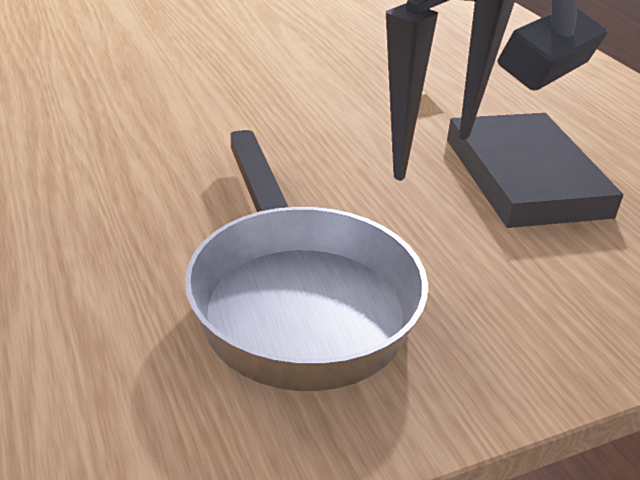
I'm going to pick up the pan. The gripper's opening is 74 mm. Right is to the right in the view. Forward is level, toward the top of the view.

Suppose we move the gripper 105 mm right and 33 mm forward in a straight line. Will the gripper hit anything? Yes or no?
No
